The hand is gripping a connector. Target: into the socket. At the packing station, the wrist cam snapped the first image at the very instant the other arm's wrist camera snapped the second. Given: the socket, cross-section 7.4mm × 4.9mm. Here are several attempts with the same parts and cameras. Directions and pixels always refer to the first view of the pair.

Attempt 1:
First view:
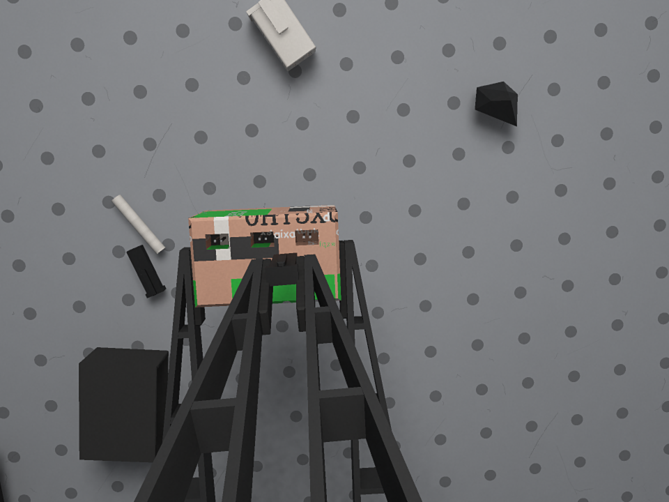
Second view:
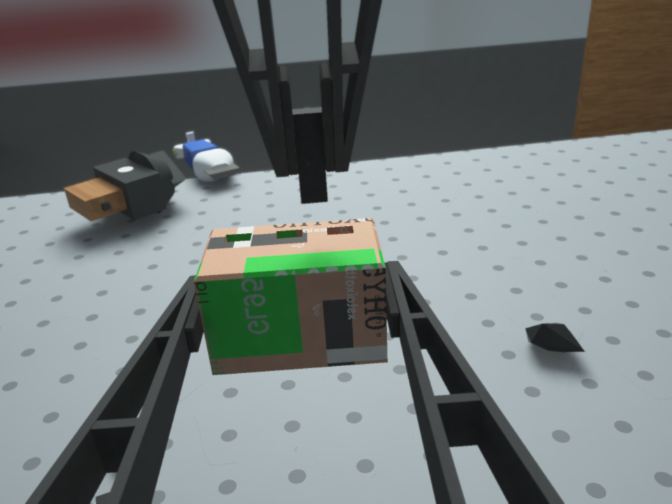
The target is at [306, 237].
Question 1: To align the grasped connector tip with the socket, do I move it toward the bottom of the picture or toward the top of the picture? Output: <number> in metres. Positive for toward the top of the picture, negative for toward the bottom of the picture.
0.005
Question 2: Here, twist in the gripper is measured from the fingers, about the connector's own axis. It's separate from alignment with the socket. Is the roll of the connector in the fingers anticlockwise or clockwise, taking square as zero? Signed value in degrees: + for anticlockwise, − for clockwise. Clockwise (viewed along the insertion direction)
0
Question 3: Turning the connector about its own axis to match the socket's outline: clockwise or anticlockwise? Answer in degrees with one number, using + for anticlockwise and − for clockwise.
-2
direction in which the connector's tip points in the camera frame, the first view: [-0.04, -0.15, 0.99]

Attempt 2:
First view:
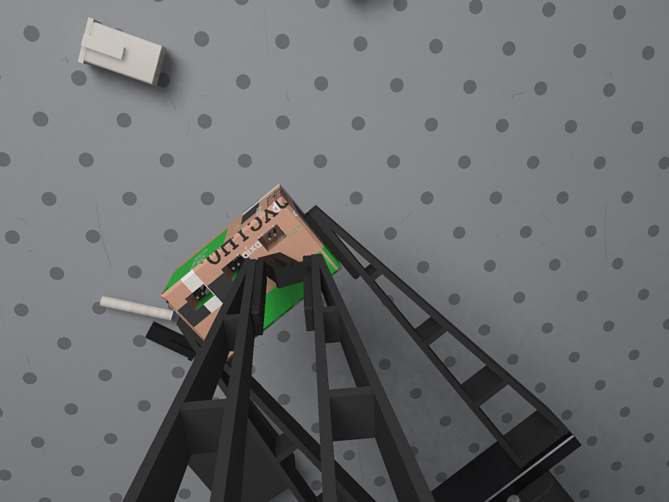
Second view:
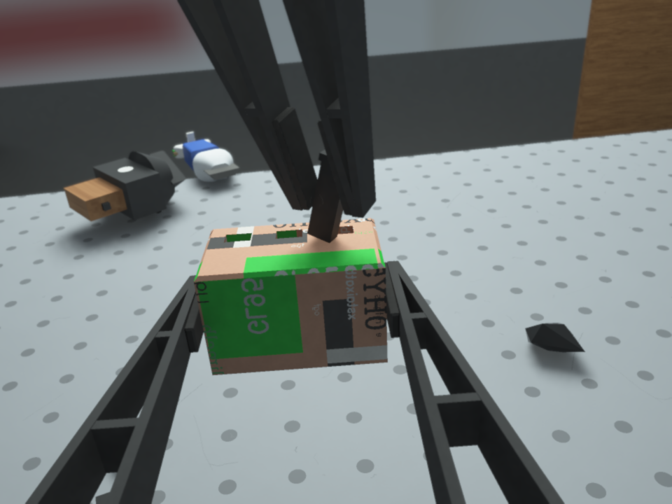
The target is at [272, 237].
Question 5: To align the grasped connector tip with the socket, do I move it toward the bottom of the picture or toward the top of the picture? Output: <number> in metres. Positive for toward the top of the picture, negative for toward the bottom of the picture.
0.007
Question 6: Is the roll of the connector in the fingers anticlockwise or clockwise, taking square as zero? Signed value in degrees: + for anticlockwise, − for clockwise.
7
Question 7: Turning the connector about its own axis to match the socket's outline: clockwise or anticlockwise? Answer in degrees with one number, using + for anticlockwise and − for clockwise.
29
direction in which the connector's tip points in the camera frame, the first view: [-0.35, -0.13, 0.93]

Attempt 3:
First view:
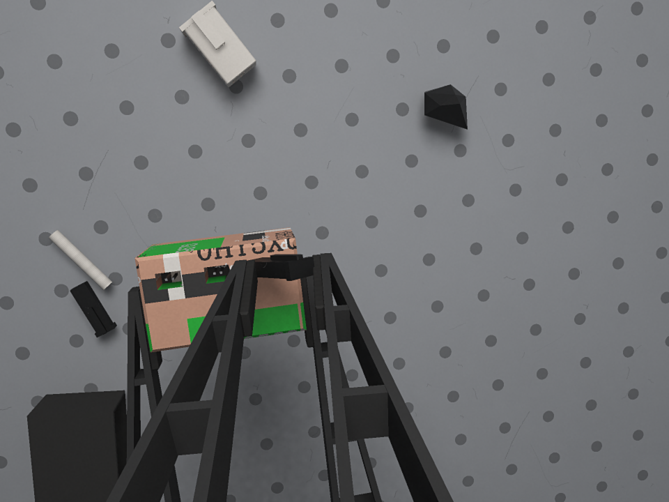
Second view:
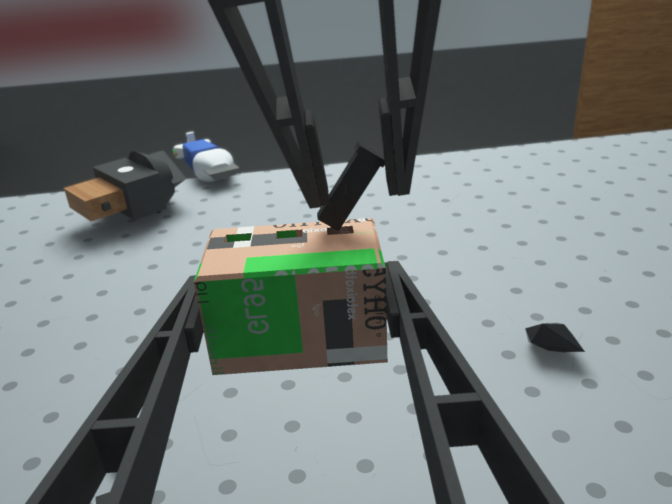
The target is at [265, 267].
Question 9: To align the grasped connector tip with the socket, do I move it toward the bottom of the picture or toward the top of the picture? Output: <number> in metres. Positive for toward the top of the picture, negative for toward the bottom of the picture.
-0.001
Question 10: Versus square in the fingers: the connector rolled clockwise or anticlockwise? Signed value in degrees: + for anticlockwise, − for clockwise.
4
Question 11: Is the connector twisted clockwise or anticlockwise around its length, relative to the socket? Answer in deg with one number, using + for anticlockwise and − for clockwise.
0
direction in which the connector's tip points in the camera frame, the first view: [-0.66, 0.00, 0.75]

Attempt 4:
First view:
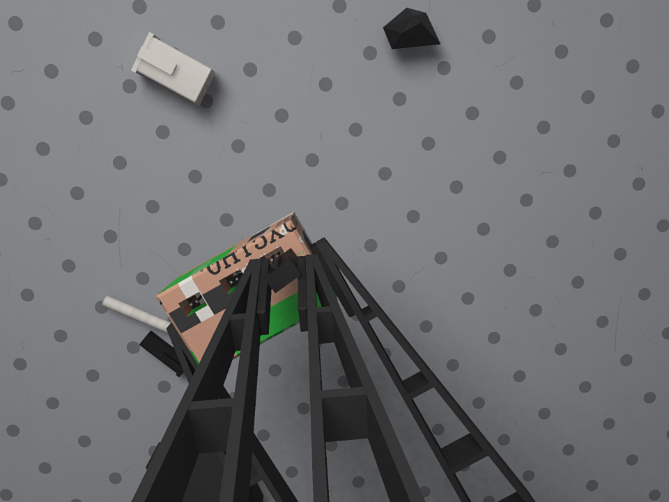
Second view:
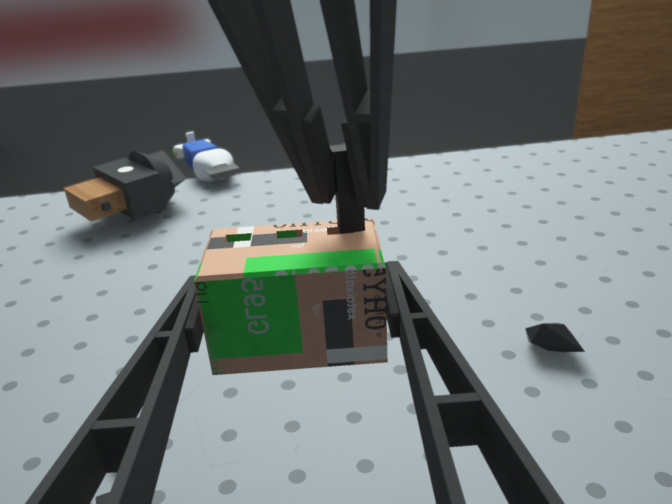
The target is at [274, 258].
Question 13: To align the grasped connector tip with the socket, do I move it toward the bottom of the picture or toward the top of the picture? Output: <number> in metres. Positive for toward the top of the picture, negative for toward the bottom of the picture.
0.000
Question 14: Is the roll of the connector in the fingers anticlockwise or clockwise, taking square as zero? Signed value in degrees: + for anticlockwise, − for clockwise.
32
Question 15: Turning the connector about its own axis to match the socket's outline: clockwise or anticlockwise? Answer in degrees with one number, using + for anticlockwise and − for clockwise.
-7
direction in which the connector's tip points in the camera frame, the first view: [-0.04, -0.16, 0.99]

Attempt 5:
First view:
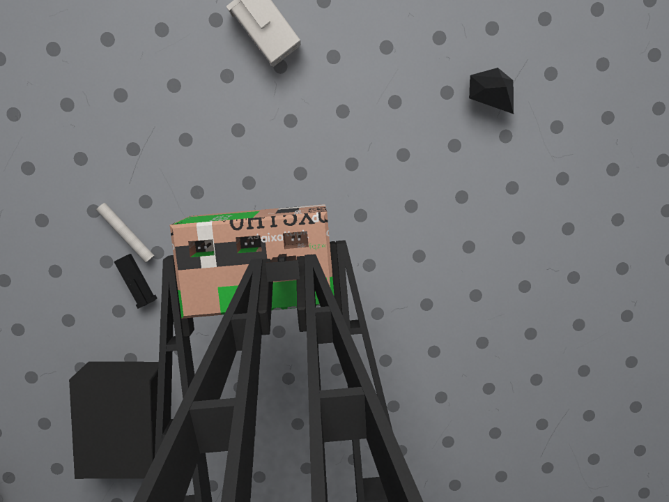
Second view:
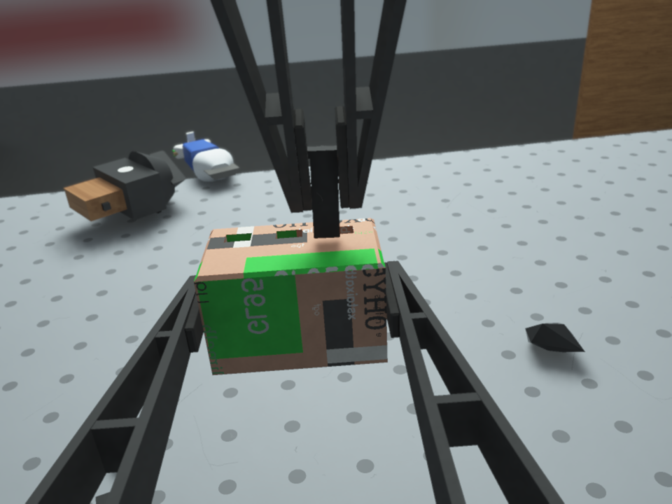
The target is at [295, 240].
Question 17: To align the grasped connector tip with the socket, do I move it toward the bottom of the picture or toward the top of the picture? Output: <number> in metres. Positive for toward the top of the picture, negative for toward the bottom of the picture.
0.007
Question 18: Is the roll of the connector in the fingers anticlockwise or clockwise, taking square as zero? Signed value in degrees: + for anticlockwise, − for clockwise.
0
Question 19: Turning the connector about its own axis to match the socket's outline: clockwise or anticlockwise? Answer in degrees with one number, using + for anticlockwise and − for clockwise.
0
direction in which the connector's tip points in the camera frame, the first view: [-0.06, -0.06, 1.00]
